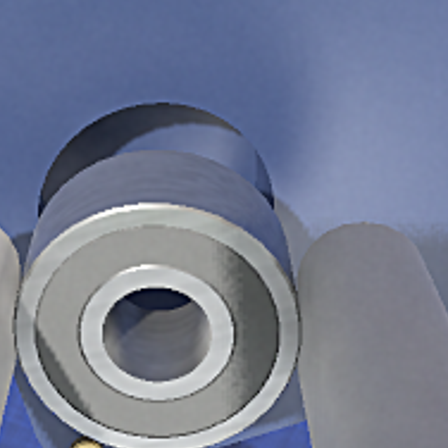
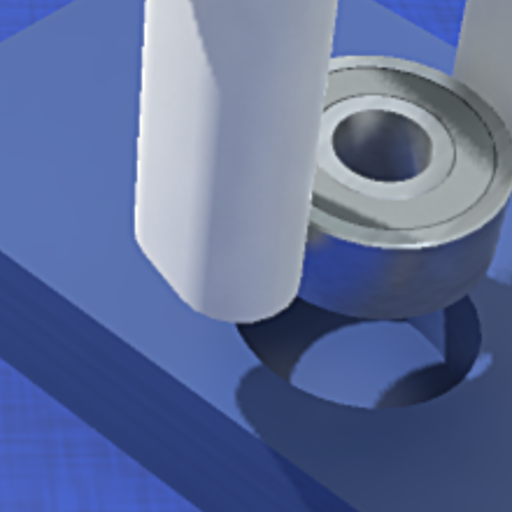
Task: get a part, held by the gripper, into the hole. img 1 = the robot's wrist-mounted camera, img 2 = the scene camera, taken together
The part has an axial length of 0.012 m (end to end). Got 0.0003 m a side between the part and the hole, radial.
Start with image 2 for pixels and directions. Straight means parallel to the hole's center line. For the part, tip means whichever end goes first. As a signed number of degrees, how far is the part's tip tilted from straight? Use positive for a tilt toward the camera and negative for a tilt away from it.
-6°
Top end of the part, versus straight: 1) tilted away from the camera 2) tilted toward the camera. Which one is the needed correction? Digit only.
1
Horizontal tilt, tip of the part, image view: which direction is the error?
Right
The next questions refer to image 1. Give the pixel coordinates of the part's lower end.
(159, 268)
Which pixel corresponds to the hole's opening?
(156, 214)
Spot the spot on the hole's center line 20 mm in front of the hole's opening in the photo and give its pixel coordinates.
(173, 305)
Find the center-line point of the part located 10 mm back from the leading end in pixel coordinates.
(157, 325)
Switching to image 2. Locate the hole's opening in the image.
(355, 312)
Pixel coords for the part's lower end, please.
(367, 218)
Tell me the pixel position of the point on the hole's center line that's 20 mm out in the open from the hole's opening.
(391, 182)
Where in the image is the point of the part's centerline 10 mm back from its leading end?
(380, 155)
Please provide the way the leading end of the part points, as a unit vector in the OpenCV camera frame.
[-0.05, 0.72, 0.70]
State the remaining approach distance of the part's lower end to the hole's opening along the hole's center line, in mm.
14 mm
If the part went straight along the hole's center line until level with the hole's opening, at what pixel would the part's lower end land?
(343, 309)
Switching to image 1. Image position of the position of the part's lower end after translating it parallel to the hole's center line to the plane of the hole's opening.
(148, 207)
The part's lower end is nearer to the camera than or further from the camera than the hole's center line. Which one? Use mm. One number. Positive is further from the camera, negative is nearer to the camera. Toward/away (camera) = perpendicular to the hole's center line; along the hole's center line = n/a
-1
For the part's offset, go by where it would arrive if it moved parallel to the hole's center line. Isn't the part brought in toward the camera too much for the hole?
Yes
